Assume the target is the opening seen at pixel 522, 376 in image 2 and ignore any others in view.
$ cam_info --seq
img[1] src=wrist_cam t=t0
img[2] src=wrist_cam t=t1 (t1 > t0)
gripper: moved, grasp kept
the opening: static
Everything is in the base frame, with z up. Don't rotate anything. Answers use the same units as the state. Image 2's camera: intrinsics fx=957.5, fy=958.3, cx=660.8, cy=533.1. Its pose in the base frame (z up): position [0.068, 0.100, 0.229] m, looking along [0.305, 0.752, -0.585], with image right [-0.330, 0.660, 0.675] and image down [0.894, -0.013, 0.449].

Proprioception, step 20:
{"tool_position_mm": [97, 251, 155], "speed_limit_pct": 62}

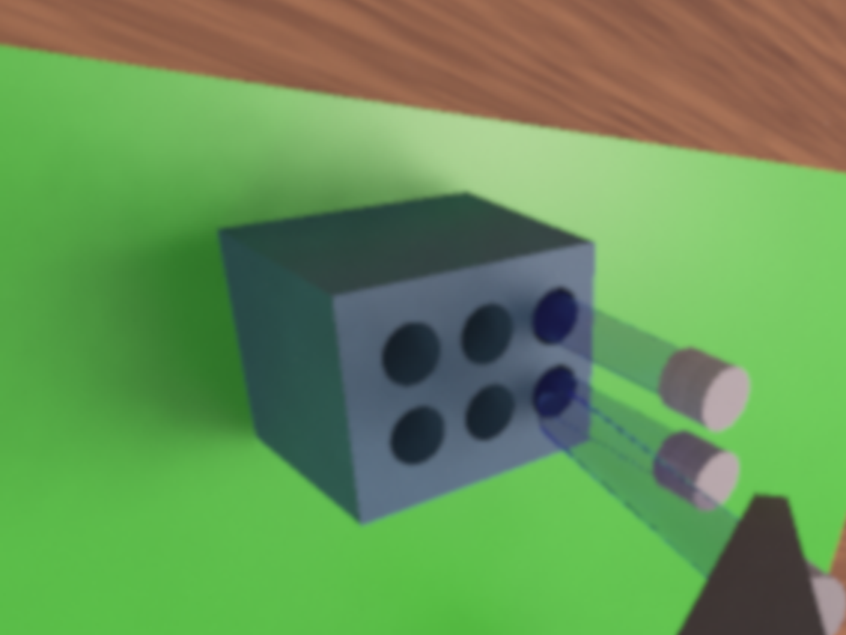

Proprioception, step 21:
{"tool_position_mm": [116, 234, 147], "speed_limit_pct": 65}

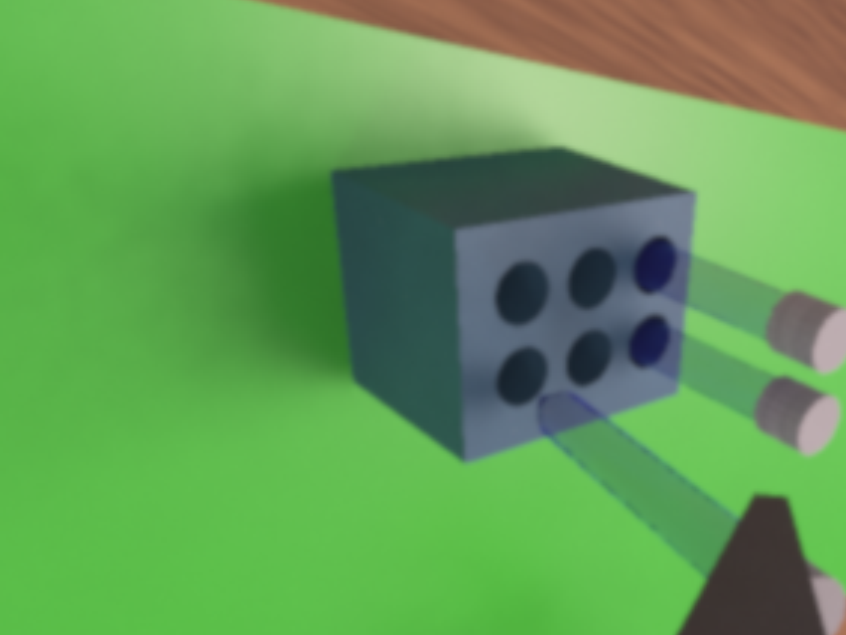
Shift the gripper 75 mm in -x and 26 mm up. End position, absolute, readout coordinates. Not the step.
[41, 234, 173]
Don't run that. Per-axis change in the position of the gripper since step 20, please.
[19, -17, -8]
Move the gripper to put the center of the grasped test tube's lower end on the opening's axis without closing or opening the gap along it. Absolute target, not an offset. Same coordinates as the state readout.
[113, 231, 147]
